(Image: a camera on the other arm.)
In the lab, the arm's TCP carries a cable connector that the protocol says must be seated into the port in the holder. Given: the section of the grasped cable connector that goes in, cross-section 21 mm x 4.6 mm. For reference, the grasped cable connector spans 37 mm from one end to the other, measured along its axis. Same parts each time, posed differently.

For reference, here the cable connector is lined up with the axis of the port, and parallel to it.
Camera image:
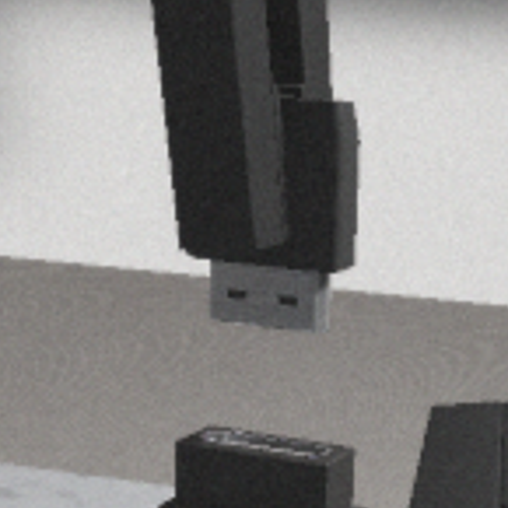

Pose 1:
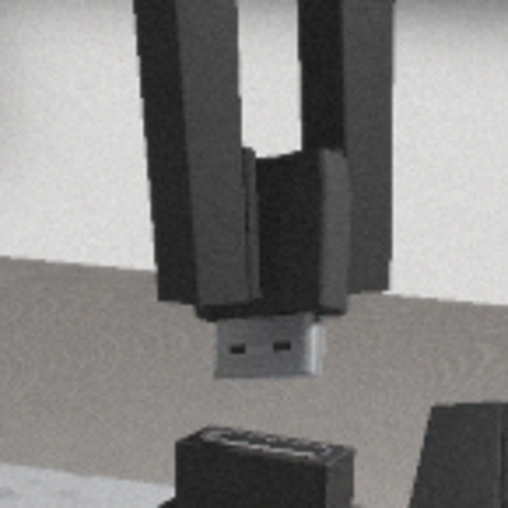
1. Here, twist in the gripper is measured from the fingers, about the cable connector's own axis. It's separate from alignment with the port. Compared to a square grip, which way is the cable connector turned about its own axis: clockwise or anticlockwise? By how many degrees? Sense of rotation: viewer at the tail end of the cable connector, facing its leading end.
21° anticlockwise
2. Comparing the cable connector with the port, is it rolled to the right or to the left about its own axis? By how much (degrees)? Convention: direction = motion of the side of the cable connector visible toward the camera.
12° left
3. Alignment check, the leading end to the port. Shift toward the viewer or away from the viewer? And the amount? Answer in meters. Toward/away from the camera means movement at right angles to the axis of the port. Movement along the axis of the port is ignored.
0.0000 m
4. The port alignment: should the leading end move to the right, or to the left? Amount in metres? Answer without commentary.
0.0000 m
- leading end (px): [267, 378]
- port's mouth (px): [265, 443]
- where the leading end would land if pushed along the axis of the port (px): [265, 443]

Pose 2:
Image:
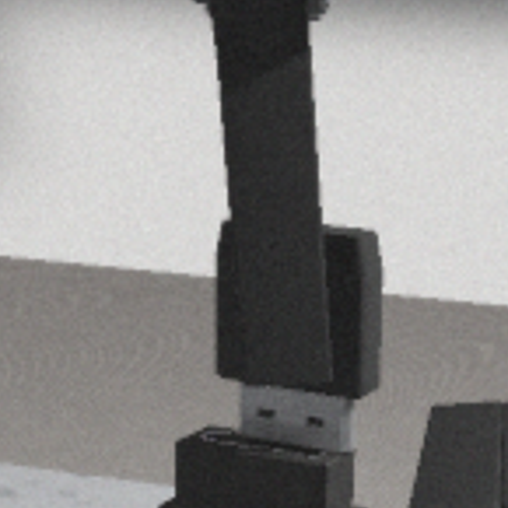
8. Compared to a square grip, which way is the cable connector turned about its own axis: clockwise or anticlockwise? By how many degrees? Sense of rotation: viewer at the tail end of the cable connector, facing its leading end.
27° clockwise
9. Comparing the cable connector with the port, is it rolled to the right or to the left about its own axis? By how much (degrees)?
2° left
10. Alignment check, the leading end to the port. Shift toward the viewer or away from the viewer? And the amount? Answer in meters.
0.0007 m toward
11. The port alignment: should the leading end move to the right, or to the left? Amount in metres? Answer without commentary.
0.0052 m left
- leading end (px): [296, 441]
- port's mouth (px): [265, 443]
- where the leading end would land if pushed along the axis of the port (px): [296, 442]

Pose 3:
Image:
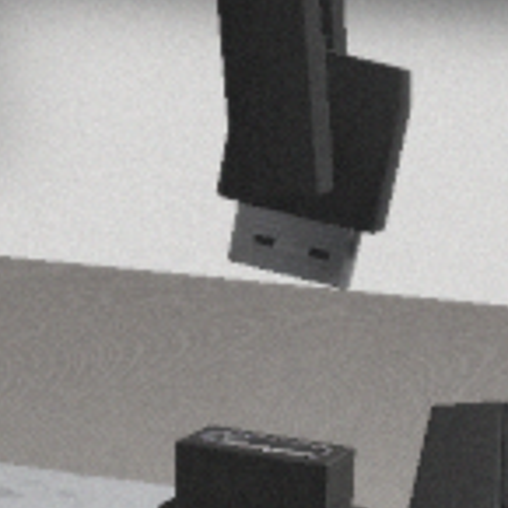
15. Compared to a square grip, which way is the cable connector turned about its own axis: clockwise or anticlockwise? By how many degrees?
0°
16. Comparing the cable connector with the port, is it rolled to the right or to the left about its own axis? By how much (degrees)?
14° right
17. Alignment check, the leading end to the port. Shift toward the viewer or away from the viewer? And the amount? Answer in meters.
0.0039 m toward
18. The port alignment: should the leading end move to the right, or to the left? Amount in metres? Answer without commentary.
0.0031 m left
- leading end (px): [289, 273]
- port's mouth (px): [265, 443]
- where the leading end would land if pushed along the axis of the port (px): [284, 437]

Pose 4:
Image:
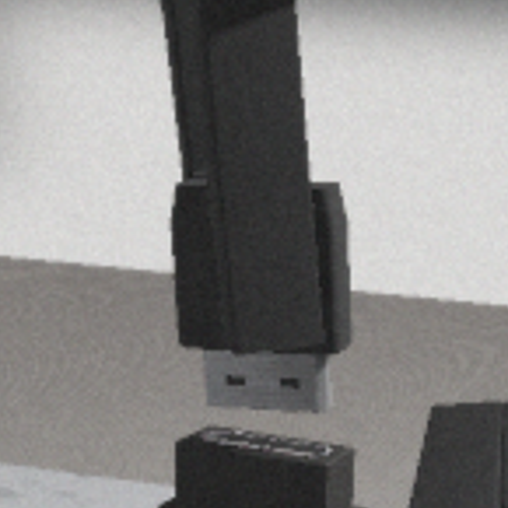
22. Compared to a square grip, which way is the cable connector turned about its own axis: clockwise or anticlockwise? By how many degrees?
30° clockwise
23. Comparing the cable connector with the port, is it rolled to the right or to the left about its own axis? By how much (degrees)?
8° right
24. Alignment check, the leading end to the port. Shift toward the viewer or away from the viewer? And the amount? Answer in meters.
0.0021 m away
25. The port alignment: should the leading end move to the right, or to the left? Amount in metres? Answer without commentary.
0.0003 m left
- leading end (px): [268, 405]
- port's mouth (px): [265, 443]
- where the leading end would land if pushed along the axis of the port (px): [267, 447]

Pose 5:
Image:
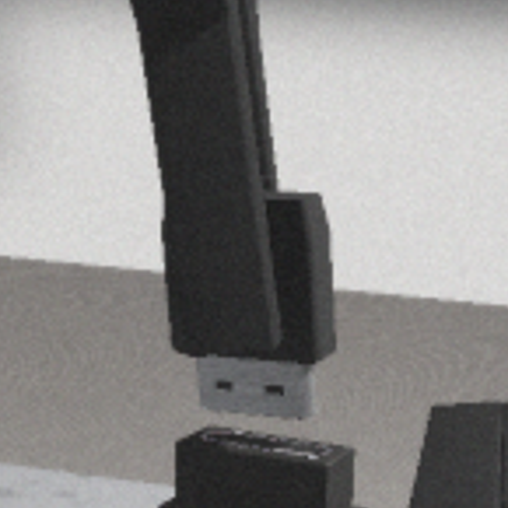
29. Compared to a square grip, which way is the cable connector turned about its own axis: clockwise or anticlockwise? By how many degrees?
22° clockwise
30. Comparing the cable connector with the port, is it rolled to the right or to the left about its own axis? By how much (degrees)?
1° left
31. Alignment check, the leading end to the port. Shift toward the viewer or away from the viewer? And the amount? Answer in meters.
0.0020 m toward
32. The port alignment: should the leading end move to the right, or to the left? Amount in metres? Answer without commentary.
0.0014 m right
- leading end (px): [257, 410]
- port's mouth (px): [265, 443]
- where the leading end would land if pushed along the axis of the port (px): [257, 440]

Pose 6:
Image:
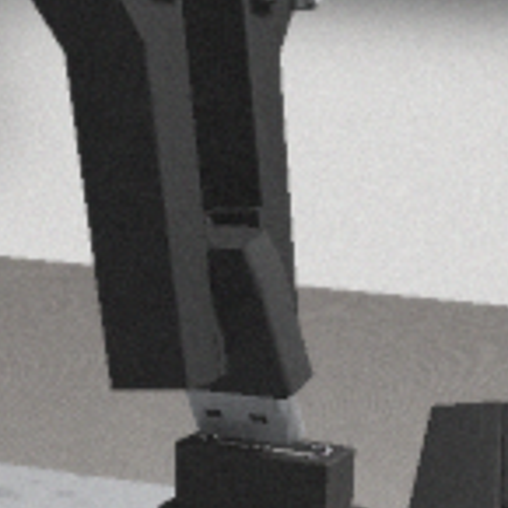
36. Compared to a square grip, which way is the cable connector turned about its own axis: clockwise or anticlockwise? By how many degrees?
10° clockwise
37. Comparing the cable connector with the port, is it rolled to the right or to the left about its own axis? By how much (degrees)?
9° left
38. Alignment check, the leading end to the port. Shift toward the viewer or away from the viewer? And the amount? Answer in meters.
0.0011 m toward
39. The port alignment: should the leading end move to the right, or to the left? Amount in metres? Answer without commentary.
0.0024 m right
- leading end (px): [251, 432]
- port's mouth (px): [265, 443]
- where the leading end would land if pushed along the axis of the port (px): [251, 441]
